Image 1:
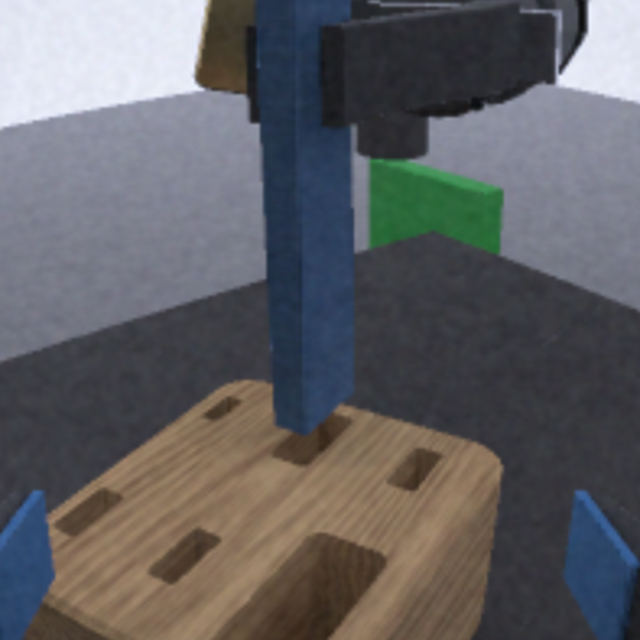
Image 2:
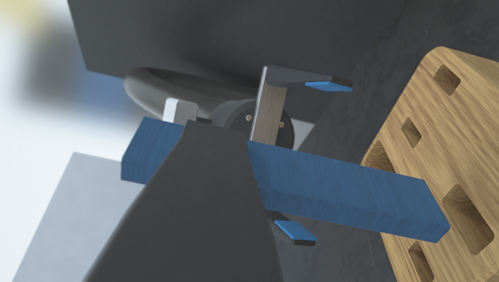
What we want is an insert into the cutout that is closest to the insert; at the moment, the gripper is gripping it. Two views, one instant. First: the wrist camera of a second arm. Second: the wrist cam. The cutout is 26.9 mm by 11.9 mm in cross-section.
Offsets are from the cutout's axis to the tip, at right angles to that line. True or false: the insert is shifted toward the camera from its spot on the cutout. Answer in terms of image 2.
False
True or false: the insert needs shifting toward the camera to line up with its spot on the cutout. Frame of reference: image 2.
True
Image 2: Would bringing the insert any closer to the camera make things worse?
No
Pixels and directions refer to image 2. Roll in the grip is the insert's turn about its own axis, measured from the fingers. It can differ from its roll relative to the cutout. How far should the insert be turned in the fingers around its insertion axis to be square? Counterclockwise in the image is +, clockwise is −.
7°
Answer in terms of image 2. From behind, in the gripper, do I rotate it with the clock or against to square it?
against
